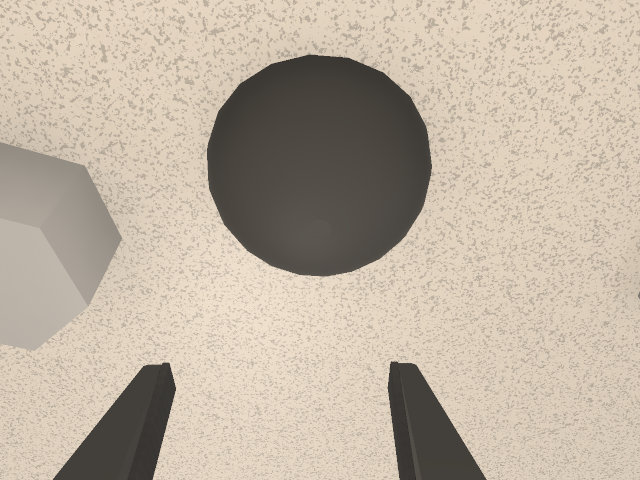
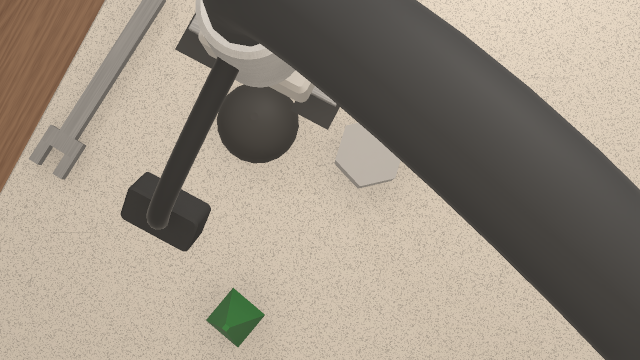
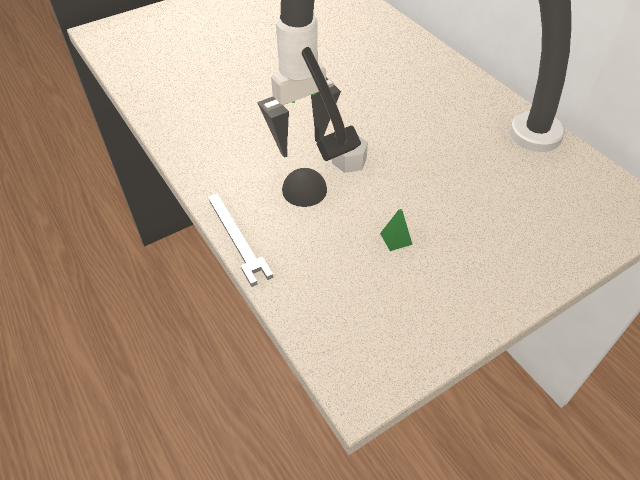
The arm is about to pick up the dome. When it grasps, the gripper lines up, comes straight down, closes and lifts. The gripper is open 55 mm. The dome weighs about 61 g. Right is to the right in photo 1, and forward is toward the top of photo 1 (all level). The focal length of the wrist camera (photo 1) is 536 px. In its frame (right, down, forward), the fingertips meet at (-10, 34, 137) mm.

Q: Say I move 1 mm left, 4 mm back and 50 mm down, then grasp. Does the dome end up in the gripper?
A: No
